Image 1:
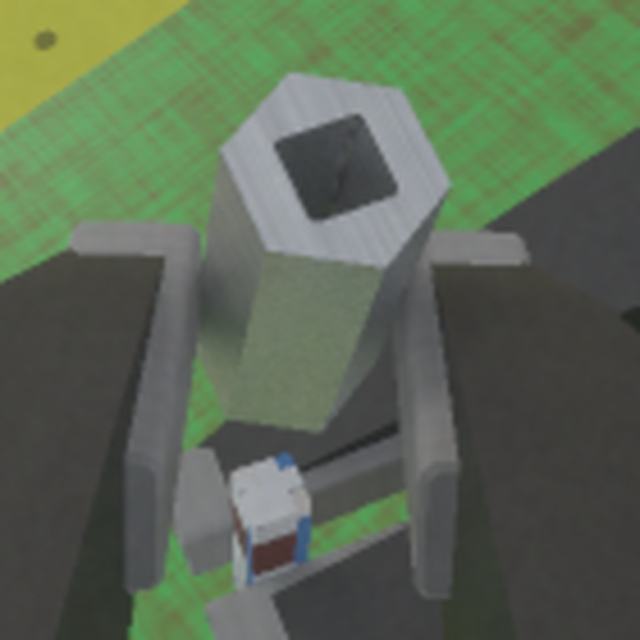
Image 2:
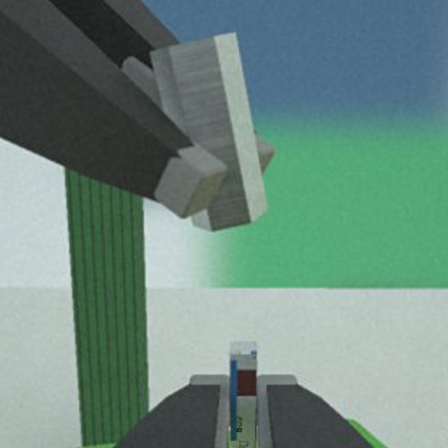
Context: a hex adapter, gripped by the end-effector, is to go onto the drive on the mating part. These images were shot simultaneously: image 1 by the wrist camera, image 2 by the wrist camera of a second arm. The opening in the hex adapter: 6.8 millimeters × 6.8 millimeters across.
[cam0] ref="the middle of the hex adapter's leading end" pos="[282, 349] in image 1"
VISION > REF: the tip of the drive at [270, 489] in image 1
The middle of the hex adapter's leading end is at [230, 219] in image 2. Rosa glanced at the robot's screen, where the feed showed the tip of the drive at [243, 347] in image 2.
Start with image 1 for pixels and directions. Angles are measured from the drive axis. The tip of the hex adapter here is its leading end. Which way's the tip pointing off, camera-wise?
Away from the camera.
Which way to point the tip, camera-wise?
Toward the camera.
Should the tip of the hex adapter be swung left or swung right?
It should be swung right.
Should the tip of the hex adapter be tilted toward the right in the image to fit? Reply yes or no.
yes
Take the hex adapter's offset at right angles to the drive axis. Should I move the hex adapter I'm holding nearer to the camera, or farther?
I should move it farther.
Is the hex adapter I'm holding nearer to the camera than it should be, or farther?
It's nearer than it should be.
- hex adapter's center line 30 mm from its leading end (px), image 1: [330, 187]
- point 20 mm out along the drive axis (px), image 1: [271, 384]
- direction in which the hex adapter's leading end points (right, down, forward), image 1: [-0.13, 0.50, 0.86]
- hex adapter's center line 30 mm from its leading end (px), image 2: [196, 60]
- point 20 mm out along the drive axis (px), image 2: [243, 264]
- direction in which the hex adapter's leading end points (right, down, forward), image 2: [0.20, 0.87, 0.45]
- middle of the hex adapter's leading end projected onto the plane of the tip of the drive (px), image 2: [231, 347]
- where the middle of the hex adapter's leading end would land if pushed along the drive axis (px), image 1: [280, 512]
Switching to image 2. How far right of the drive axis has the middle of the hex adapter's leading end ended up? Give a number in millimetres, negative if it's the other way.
-2.7
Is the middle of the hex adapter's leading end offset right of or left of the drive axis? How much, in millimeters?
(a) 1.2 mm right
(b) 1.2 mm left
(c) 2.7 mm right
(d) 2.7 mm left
d
